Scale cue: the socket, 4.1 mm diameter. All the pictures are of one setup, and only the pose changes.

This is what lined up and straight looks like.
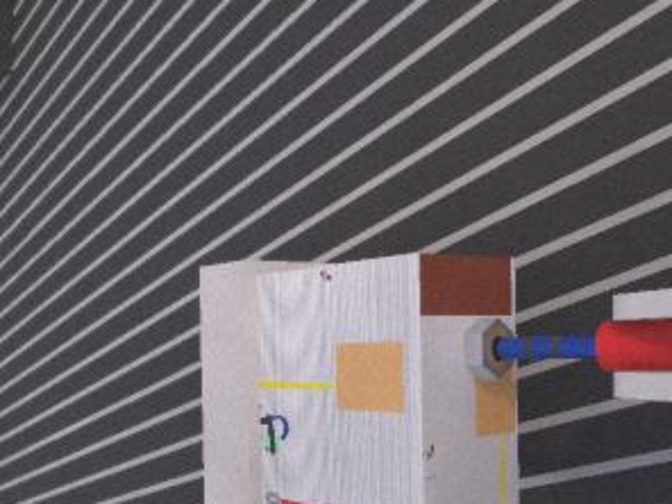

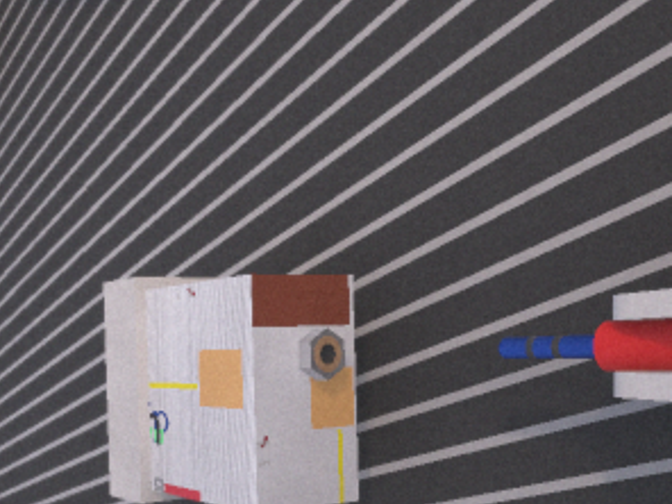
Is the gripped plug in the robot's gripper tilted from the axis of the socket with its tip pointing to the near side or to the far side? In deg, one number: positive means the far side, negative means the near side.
0
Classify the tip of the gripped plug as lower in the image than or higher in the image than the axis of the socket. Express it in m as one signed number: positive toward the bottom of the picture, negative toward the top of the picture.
0.000
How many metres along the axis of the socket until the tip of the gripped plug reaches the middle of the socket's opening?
0.025 m

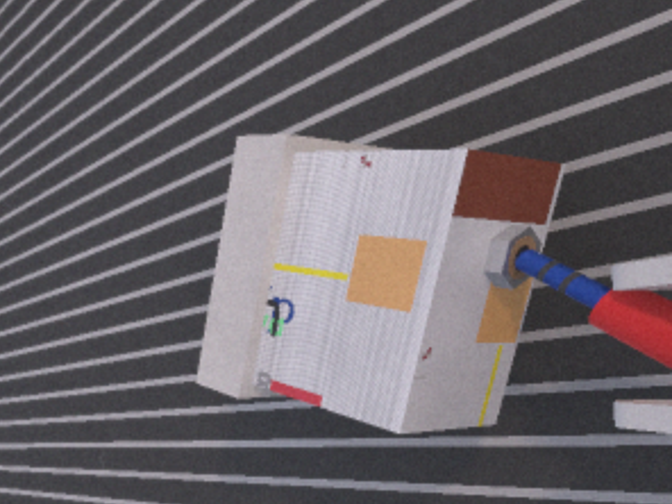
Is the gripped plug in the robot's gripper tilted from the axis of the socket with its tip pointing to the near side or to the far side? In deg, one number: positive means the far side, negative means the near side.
1
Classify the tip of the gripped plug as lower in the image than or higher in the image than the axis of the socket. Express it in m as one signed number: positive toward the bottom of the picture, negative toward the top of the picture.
0.000
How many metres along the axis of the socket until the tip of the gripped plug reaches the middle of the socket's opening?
0.001 m

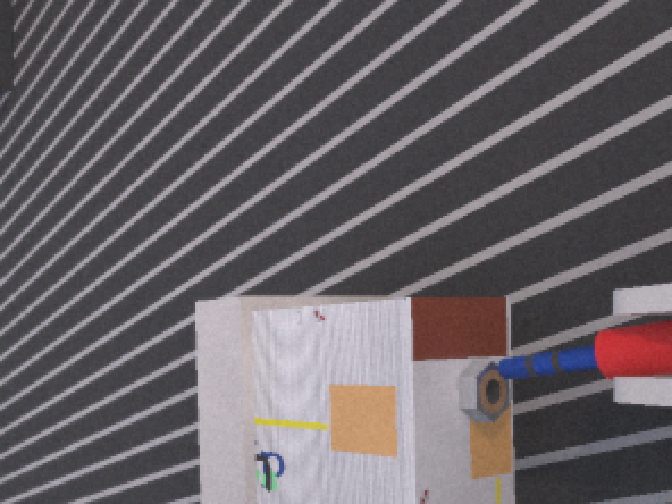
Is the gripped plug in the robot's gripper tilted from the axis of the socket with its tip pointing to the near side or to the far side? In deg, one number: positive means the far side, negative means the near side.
1
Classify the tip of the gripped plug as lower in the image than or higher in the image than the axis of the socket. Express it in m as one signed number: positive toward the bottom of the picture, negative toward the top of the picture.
-0.004
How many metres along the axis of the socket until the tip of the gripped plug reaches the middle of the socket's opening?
0.000 m

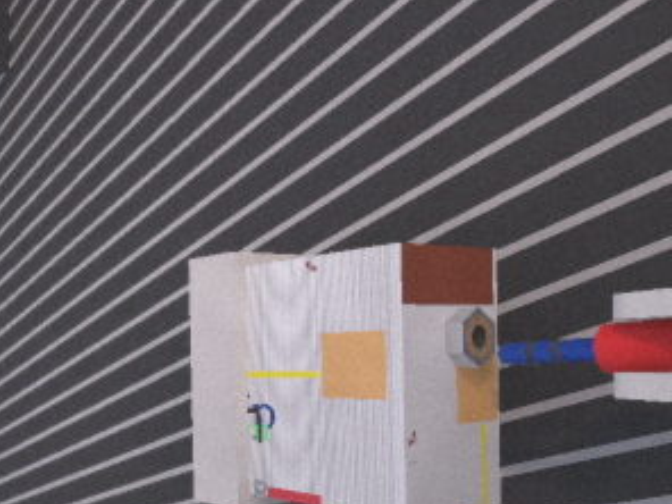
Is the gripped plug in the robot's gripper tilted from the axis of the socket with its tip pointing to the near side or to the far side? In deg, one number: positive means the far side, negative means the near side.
3
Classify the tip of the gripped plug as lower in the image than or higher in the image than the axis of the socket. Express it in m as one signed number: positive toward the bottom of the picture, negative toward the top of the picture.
0.003
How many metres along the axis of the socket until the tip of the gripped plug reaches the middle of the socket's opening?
0.003 m
